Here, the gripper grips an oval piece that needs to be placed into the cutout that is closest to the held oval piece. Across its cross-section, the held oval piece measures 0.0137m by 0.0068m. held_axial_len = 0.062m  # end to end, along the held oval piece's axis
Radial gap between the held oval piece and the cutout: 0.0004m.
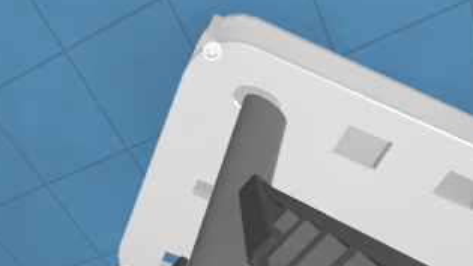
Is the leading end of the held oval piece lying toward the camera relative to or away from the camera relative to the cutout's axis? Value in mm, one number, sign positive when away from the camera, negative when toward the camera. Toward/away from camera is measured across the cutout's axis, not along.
-5

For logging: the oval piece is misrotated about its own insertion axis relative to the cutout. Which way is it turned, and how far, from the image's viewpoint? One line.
clockwise 17 degrees

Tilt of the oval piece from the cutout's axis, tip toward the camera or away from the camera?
toward

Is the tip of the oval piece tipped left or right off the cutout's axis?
right

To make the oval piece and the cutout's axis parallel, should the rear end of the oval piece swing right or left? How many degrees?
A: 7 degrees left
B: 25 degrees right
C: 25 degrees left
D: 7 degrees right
D

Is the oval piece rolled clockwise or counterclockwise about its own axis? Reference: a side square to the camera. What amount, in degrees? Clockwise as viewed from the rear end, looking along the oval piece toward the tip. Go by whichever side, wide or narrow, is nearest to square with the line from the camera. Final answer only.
clockwise, 28 degrees

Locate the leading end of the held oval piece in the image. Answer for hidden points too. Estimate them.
(265, 111)

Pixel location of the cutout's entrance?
(256, 102)

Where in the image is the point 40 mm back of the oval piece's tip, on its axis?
(231, 230)

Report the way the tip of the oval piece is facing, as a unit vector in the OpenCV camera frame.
[0.25, -0.77, 0.59]

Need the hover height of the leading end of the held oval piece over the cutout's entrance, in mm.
18 mm

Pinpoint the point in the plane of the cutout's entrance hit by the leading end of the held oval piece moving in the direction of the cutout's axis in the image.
(267, 86)
